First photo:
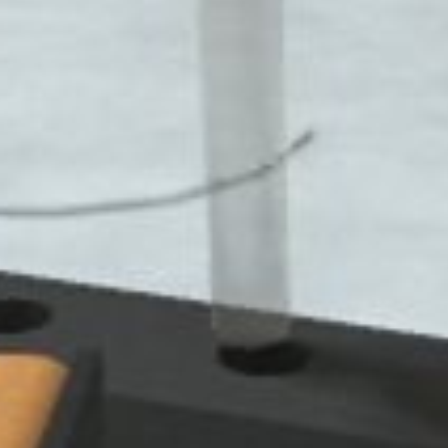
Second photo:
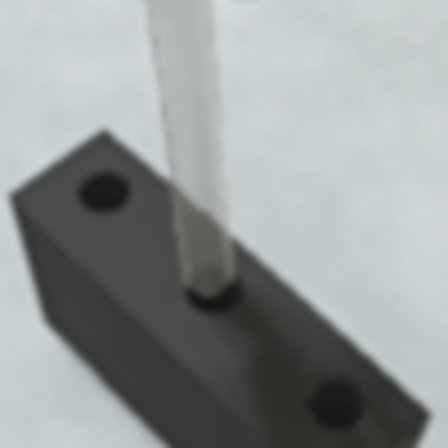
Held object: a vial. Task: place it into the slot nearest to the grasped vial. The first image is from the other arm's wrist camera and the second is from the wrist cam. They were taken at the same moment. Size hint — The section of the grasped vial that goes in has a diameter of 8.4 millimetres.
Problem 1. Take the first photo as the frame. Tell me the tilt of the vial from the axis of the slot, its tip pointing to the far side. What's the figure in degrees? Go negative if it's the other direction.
2
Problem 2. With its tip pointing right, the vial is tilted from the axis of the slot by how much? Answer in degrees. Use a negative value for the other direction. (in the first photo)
2
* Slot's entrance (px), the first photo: x=264, y=354
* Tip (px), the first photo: x=251, y=331
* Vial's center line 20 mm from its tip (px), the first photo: x=244, y=154
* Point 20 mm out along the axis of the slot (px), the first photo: x=266, y=177
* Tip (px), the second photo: x=208, y=276
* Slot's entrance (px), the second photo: x=214, y=289
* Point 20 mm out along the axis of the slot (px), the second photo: x=214, y=223
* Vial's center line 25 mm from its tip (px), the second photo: x=199, y=191
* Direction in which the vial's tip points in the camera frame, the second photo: [0.13, 0.43, 0.89]
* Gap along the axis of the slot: 2.4 mm
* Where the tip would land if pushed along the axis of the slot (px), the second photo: x=208, y=284
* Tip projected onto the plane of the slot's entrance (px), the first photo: x=251, y=351
